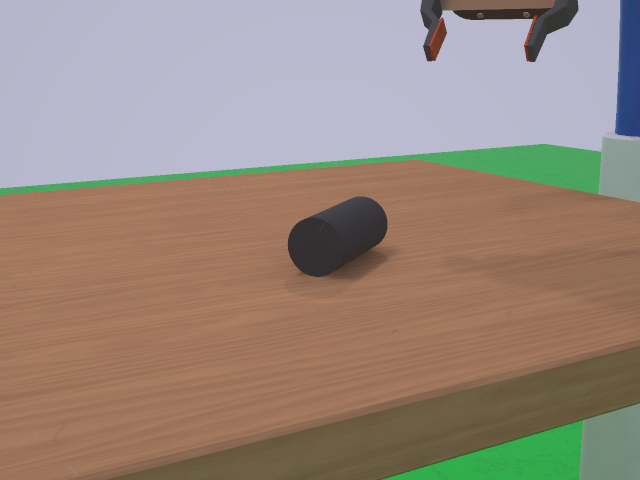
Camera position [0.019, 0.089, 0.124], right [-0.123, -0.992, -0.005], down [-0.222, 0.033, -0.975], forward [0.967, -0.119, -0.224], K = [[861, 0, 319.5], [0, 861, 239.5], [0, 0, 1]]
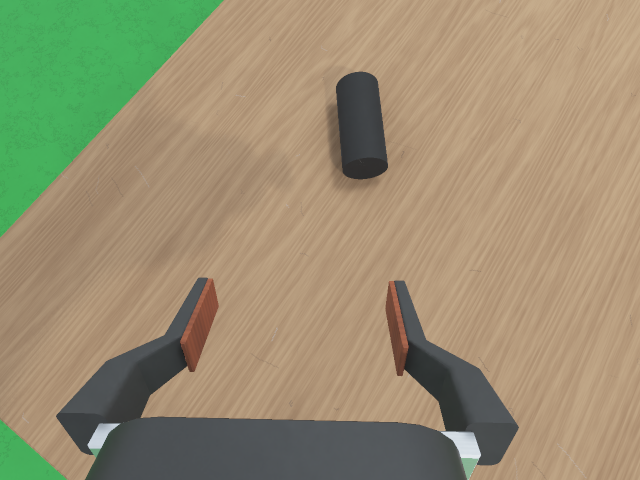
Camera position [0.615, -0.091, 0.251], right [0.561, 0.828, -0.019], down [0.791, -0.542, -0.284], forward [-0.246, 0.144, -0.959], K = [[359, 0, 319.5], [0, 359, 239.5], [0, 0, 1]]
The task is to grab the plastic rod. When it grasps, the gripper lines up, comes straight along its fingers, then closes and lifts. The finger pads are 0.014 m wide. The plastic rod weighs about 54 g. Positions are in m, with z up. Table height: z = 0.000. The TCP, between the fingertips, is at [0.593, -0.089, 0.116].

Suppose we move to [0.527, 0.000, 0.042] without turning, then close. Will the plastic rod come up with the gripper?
No.

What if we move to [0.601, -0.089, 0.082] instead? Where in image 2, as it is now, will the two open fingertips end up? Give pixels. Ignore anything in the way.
[246, 316] and [385, 319]

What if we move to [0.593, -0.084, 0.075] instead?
[249, 297] and [380, 299]

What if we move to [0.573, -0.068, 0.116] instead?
[236, 220] and [397, 222]

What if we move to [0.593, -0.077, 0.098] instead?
[252, 282] and [402, 285]
